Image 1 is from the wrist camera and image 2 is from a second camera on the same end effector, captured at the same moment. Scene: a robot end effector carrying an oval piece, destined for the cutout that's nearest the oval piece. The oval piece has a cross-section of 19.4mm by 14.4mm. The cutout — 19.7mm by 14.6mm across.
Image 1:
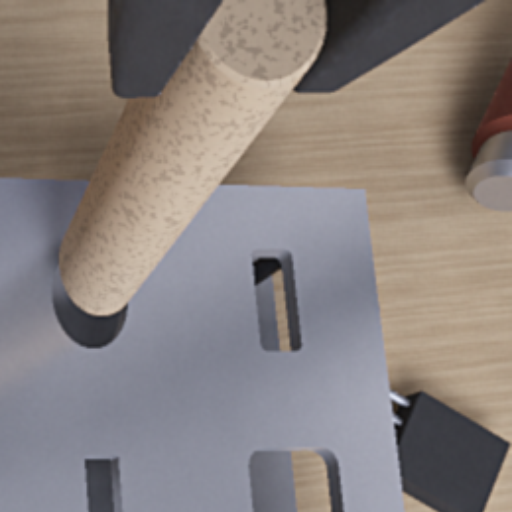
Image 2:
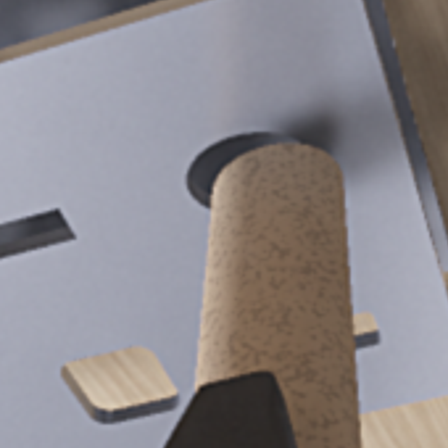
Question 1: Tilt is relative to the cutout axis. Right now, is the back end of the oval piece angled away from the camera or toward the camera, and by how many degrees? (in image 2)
Toward the camera, 7 degrees
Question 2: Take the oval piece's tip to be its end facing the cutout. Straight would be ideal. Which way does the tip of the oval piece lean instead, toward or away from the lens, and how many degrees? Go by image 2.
Away from the lens, 7°
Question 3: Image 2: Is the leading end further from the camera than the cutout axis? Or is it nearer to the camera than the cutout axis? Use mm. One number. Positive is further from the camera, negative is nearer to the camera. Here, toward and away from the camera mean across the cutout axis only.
-1.4
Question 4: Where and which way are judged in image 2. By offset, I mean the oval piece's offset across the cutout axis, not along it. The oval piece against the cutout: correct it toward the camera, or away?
away
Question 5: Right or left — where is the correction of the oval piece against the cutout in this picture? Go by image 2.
Left
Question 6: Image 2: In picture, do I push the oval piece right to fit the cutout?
No
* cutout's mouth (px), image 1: x=90, y=297
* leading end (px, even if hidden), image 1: x=98, y=264
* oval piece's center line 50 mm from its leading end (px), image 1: x=200, y=95
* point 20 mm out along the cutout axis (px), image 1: x=135, y=254
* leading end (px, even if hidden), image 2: x=278, y=188
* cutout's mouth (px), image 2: x=249, y=174
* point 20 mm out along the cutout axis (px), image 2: x=249, y=266
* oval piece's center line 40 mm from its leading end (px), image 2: x=275, y=363
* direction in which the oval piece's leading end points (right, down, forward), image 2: [-0.02, -0.69, 0.72]
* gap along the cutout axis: 4.8 mm
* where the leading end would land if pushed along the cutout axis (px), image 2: x=277, y=167
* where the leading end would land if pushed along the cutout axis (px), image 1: x=88, y=275
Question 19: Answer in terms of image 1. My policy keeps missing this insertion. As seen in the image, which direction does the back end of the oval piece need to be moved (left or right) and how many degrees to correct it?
Right, 7 degrees
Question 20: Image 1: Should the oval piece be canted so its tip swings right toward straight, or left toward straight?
Left
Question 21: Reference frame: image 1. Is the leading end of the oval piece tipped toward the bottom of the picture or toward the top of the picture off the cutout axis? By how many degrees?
down, 1°
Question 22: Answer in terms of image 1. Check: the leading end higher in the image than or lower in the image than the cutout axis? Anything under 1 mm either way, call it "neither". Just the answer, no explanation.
higher
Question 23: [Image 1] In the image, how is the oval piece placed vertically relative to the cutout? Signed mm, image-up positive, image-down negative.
+4.4 mm
